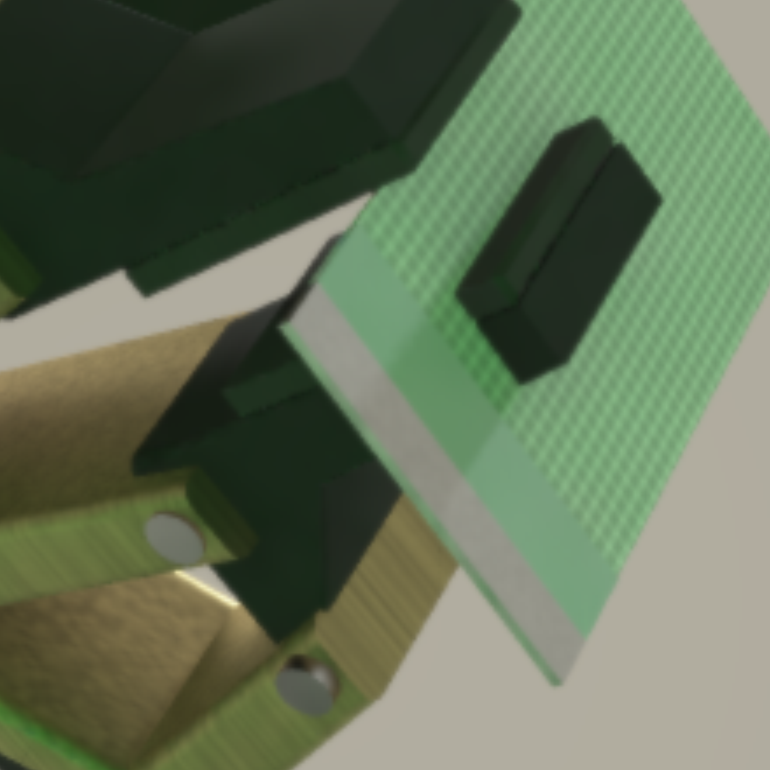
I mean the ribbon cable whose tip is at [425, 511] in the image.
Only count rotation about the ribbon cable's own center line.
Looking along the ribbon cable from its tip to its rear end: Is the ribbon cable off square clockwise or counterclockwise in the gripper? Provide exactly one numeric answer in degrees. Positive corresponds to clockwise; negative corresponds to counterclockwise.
2
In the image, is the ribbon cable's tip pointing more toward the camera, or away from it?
toward
